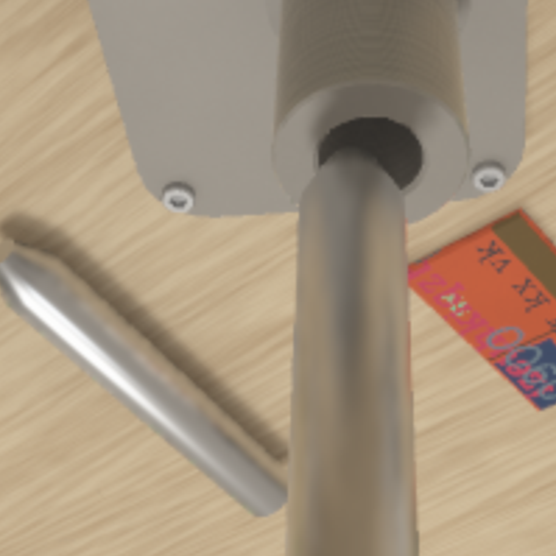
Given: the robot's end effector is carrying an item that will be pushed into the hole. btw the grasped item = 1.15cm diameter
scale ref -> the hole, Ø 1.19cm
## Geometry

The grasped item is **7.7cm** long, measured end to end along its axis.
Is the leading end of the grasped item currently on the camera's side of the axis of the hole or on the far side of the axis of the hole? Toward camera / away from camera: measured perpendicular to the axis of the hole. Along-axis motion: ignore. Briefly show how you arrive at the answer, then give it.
Tip at [352, 165], hole at [370, 162]
Gap along the axis ≈ 1.5 mm
Pushed straight in, it lands at [352, 156]
Its miss has a component of 5.9 px towards the camera
Scale that way ≈ 6.82 px/mm
Offset = 5.9 / 6.82 = 0.9 mm
Final answer: camera's side
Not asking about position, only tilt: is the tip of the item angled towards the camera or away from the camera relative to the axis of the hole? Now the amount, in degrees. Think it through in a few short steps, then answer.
If it were straight, the item would be seen about 41° from end-on
It's seen about 41° from end-on
Its tail end leans 41 - 41 = 0°
Final answer: 0 deg
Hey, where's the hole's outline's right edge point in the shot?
[423, 161]
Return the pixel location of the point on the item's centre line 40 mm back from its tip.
[352, 458]
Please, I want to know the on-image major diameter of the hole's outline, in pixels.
106 px
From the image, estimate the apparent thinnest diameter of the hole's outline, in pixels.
80 px
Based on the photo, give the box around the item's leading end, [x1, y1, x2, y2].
[327, 146, 376, 183]
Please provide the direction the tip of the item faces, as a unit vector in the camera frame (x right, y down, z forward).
[0.00, -0.76, 0.66]
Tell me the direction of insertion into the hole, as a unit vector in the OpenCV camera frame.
[0.00, -0.76, 0.66]
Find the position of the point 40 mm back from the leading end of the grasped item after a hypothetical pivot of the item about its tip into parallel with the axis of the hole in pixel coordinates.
[352, 458]
